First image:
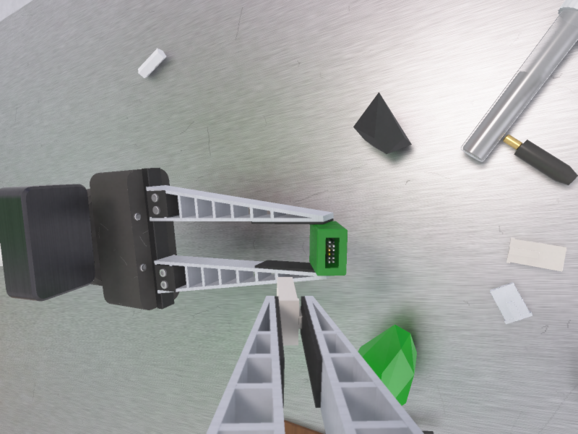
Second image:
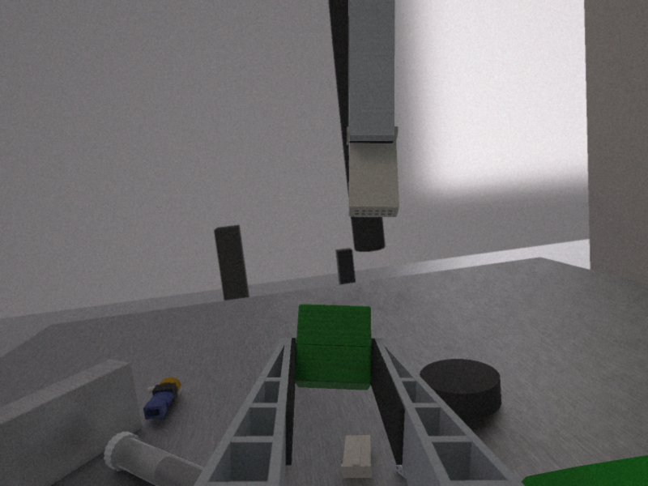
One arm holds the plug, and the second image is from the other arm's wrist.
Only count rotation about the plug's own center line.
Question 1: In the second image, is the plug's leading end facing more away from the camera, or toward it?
Toward

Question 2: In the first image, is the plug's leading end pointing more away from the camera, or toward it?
Away
